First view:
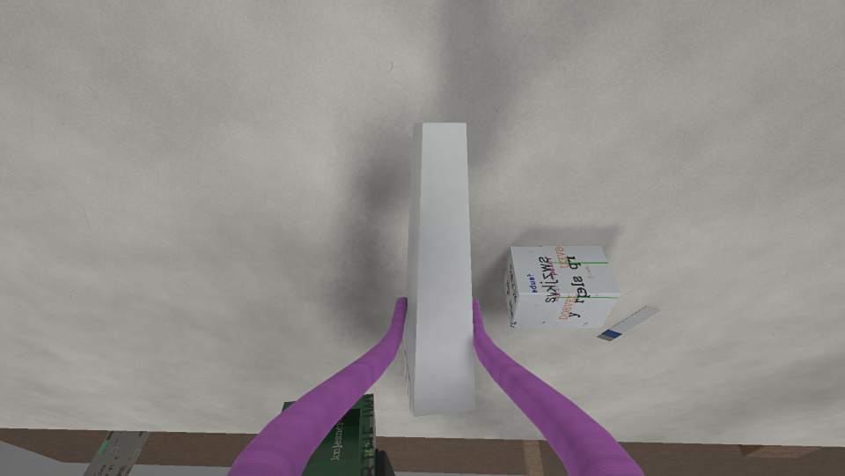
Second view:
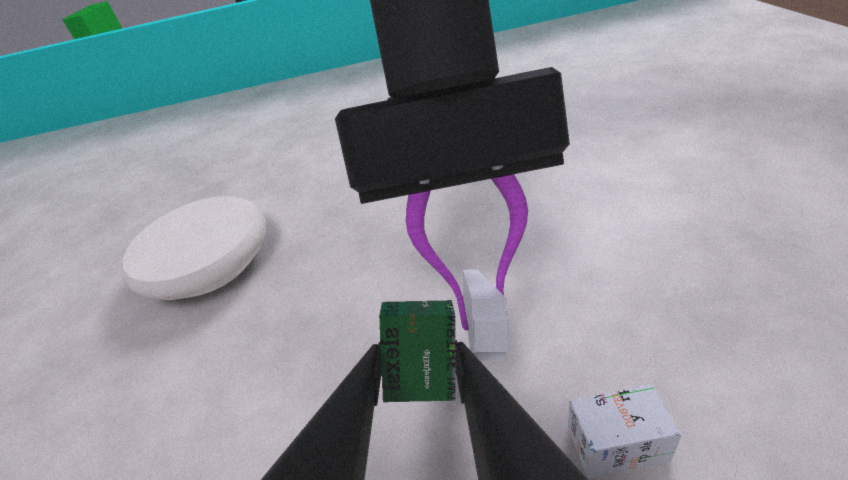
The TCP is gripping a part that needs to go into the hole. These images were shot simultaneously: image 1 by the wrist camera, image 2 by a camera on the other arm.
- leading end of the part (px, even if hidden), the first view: (434, 392)
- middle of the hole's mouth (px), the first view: (327, 434)
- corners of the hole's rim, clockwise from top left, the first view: (301, 414), (360, 408), (357, 458), (288, 466)
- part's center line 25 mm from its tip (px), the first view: (435, 319)
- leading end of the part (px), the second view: (491, 336)
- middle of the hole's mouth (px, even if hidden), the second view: (420, 348)
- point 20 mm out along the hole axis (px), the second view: (419, 329)
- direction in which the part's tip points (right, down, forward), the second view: [0.00, 0.21, -0.98]
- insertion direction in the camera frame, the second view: [0.00, 0.21, -0.98]
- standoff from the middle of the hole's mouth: 1.15 cm
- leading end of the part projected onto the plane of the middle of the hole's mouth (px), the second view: (495, 347)
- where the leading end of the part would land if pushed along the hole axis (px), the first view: (434, 421)
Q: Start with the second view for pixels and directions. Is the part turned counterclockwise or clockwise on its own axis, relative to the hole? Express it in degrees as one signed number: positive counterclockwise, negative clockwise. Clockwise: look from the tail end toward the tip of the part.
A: 0
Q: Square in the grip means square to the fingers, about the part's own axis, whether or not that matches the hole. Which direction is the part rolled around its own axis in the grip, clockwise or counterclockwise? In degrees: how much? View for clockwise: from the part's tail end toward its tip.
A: 10° counterclockwise
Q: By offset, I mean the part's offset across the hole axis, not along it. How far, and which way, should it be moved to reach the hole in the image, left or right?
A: 32.1 mm left
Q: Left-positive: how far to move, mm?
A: 32.1 mm
